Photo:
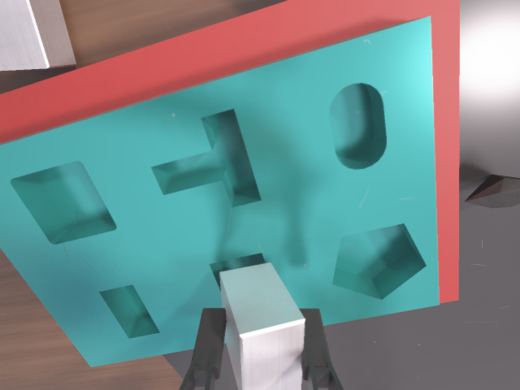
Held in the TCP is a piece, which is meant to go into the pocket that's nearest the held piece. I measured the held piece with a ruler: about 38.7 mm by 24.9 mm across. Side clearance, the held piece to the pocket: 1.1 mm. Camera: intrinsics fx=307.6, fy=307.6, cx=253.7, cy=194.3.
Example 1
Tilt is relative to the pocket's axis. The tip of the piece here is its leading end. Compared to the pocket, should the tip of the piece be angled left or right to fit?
Right.
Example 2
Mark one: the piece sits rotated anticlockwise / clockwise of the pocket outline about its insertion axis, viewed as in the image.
clockwise
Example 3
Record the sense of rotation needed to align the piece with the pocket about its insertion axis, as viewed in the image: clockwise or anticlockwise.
anticlockwise
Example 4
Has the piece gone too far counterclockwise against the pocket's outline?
No
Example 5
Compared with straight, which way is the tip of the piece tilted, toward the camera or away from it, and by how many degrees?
Away from the camera, 5°
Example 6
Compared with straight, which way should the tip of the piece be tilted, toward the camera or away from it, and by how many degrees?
Toward the camera, 5°
